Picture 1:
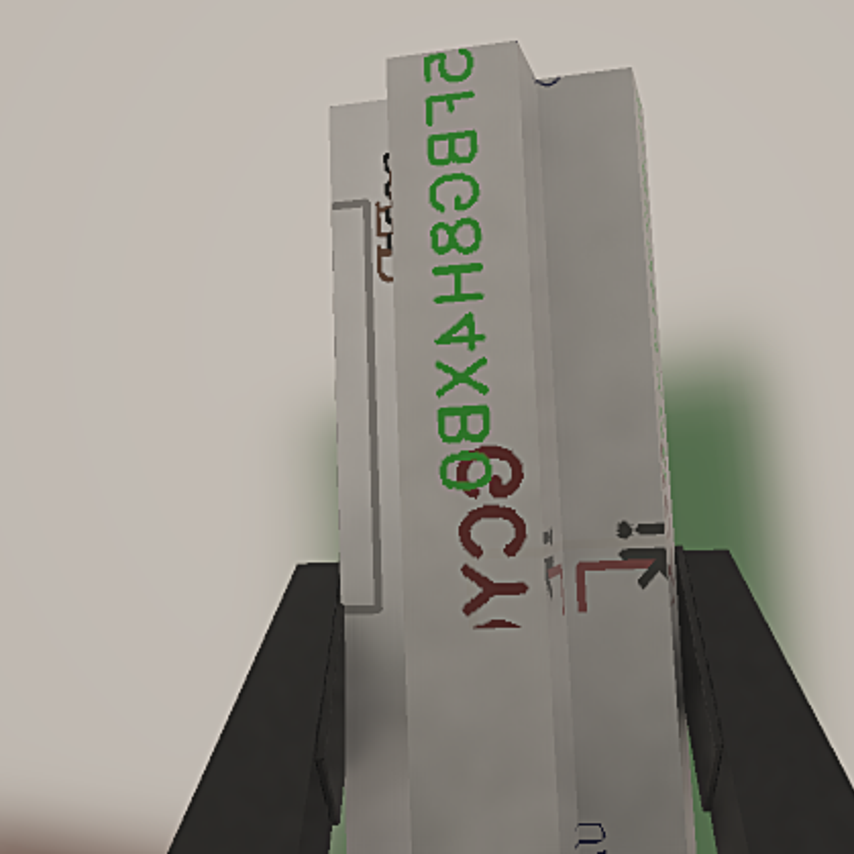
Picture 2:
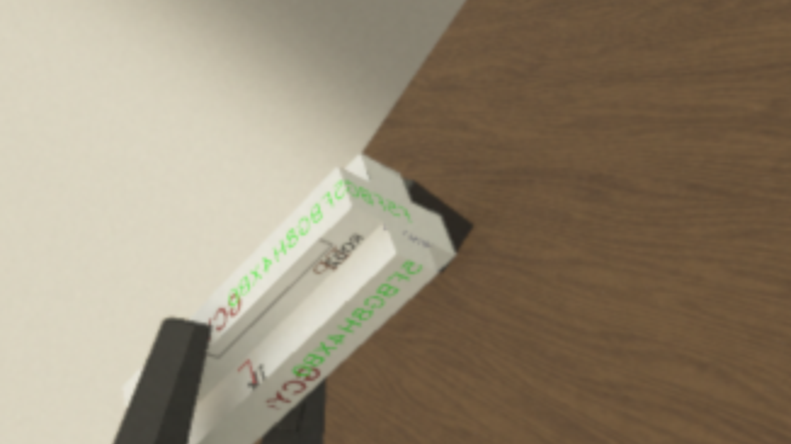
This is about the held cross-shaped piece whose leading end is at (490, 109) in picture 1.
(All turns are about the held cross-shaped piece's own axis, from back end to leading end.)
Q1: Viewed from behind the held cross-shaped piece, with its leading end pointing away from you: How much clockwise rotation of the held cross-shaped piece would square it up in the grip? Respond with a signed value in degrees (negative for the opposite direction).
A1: 12

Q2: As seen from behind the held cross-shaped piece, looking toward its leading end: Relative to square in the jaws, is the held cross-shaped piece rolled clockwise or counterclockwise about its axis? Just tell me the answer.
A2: Counterclockwise

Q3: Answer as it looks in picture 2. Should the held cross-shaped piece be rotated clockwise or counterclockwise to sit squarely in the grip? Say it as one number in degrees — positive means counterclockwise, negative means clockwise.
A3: 12
